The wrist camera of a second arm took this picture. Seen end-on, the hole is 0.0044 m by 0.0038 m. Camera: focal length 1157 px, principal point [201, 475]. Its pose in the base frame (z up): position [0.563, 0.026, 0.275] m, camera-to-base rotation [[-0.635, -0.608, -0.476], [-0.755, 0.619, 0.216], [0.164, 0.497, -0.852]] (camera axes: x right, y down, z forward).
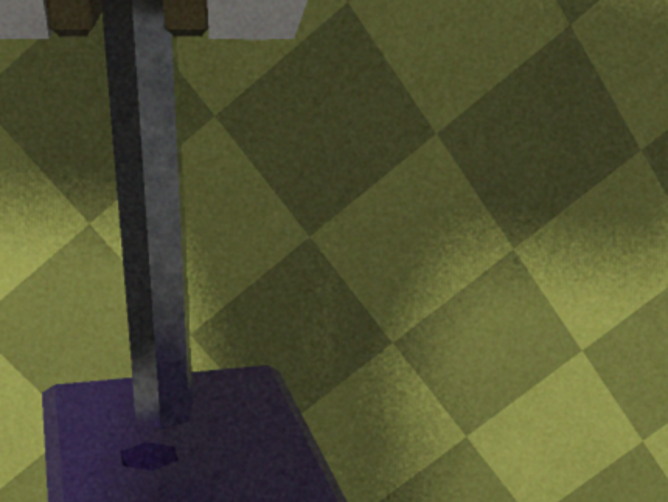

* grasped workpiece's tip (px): [164, 413]
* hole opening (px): [149, 456]
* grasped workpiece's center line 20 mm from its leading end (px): [146, 118]
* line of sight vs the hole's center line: 63°
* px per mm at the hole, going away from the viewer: 6.8
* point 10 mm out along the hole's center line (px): [140, 317]
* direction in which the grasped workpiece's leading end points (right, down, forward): [0.03, 0.78, 0.63]
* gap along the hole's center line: 3 mm
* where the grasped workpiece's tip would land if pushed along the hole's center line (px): [167, 460]
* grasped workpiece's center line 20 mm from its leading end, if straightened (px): [147, 100]
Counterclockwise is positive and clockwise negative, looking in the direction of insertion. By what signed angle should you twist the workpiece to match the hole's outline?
+15°
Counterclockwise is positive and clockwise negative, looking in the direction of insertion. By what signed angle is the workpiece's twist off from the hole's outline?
-15°
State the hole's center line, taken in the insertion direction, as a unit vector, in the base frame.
[-0.78, 0.62, 0.04]
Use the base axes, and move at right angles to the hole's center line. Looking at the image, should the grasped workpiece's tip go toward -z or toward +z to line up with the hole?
-z
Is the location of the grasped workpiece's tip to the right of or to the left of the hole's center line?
right
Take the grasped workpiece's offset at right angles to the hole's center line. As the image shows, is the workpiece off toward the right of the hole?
Yes
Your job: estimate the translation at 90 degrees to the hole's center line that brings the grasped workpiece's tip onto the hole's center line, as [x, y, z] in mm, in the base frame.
[0.7, 0.9, -0.9]
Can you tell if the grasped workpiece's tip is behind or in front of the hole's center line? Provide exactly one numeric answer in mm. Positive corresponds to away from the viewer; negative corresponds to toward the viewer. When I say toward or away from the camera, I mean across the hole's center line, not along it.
-1
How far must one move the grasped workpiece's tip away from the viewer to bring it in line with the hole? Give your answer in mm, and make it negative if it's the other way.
+1
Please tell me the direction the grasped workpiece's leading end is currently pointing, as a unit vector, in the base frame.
[-0.79, 0.59, -0.14]
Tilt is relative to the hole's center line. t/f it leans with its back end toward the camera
true
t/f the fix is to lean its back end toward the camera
false
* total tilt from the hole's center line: 10°
